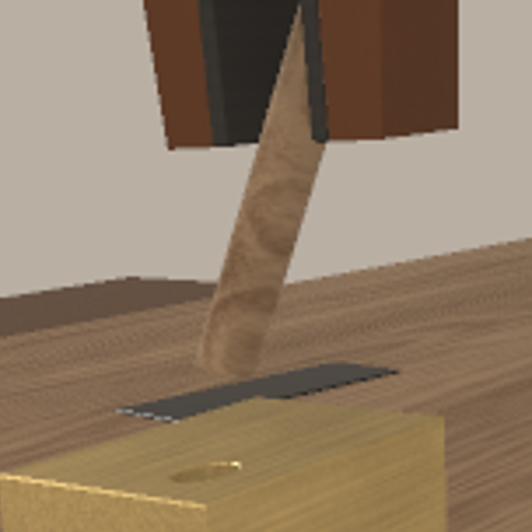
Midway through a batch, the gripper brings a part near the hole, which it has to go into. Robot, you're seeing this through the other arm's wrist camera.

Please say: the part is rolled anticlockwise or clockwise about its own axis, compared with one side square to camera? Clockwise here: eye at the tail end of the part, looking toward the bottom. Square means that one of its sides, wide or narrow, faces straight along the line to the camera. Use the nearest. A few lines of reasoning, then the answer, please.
Across its bottom, its midline runs from [207, 360] to [244, 377]
Square to the camera, that would run from [201, 361] to [248, 376]
So it's rolled about 35° clockwise
Answer: Clockwise
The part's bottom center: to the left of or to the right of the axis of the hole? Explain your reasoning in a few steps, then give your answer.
Bottom at [225, 369], hole at [204, 471]
Gap along the axis ≈ 11.3 mm
Pushed straight in, it lands at [231, 461]
Its miss has a component of 27.2 px to the right
Scale that way ≈ 8.4 px/mm
Offset = 27.2 / 8.4 = 3.2 mm
Answer: Right
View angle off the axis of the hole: 76°
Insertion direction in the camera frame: [0.03, 0.95, 0.31]
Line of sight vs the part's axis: 80°
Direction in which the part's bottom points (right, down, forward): [-0.31, 0.91, 0.27]
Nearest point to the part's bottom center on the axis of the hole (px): [198, 377]
